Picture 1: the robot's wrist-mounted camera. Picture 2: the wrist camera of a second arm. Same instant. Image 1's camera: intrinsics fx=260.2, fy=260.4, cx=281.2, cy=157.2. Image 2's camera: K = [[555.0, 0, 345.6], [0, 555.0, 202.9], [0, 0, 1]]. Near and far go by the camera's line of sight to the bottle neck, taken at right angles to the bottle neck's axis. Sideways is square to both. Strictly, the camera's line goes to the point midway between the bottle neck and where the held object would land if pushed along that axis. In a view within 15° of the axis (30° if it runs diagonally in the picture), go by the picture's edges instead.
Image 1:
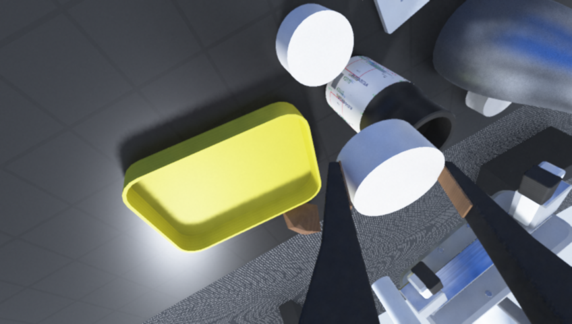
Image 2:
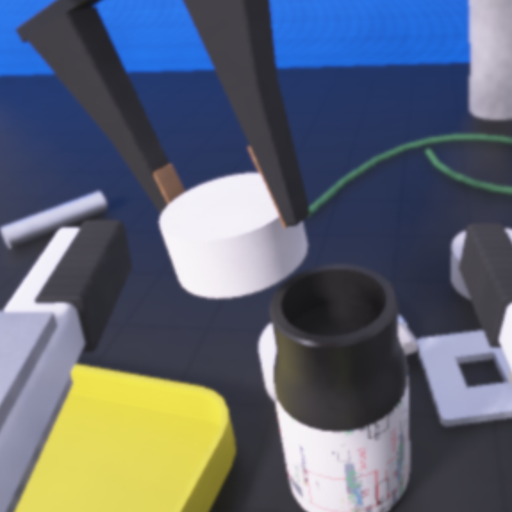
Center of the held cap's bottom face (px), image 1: (374, 155)
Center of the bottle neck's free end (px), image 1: (426, 142)
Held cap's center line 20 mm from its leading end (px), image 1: (394, 180)
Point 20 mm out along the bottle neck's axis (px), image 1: (451, 161)
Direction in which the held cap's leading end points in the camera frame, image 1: [-0.27, -0.65, 0.71]
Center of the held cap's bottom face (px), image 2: (243, 257)
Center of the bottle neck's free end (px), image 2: (333, 299)
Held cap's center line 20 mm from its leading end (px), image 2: (231, 212)
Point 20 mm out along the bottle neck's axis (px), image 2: (329, 252)
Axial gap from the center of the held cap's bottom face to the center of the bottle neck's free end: 3 mm
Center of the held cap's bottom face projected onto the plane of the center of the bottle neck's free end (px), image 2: (245, 264)
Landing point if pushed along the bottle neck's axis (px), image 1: (371, 152)
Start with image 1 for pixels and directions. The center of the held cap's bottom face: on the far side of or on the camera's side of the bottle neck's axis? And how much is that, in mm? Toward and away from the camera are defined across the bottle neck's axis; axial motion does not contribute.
Camera's side, 35 mm
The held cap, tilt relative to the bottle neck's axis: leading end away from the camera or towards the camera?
Away
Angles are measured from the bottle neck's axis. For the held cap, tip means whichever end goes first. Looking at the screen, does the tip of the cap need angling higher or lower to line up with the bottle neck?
Lower
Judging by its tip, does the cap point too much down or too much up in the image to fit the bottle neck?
up
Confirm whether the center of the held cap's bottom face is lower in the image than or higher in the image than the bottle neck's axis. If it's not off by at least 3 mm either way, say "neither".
Lower
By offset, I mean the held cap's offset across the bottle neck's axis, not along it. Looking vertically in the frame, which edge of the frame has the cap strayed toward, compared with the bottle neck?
The bottom edge
